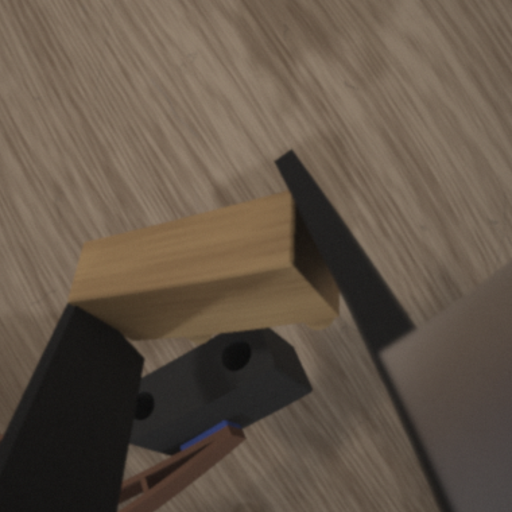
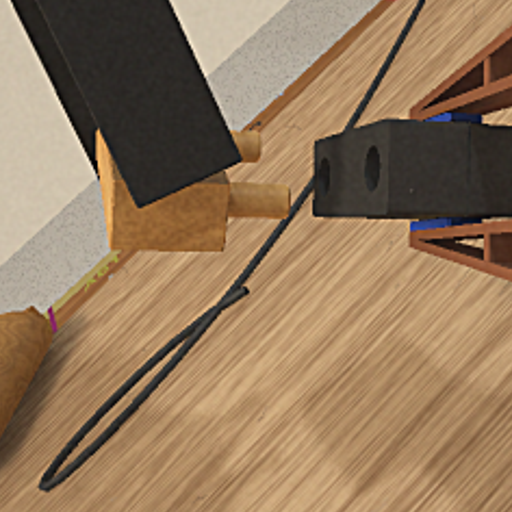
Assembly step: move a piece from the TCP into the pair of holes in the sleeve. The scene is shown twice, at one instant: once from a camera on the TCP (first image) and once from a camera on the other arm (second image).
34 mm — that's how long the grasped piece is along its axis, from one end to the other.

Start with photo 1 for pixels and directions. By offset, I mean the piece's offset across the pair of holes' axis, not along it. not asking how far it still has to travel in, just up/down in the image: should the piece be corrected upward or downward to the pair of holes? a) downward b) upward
a
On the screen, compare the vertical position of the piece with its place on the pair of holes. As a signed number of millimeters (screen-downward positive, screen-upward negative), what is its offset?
-19.9 mm
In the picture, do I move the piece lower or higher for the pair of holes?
Move it lower in the picture.
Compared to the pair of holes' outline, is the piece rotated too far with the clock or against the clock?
with
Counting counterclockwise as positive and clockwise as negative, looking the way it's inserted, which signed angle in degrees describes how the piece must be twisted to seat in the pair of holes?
26°
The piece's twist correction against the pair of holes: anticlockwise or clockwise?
The twist correction is anticlockwise.
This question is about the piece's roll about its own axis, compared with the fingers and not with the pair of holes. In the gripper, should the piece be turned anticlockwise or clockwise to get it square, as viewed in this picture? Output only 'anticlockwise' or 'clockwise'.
anticlockwise
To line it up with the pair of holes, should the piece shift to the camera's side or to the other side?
the other side
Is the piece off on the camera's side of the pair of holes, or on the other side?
the camera's side
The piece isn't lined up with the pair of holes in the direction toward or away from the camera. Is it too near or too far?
Too near
